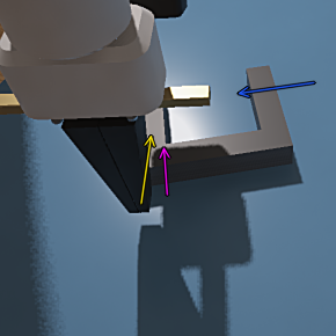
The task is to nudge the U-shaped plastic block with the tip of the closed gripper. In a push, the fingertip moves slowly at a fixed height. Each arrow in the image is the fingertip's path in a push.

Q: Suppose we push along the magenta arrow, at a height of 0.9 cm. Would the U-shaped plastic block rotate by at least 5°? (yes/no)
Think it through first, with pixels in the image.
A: The push goes from (167, 194) to (164, 148).
In the image, it goes mostly up.
The center of mass is at (212, 131).
The push's line passes left of the center of mass.
Pushing up, left of the center of mass, turns it clockwise.
Answer: yes
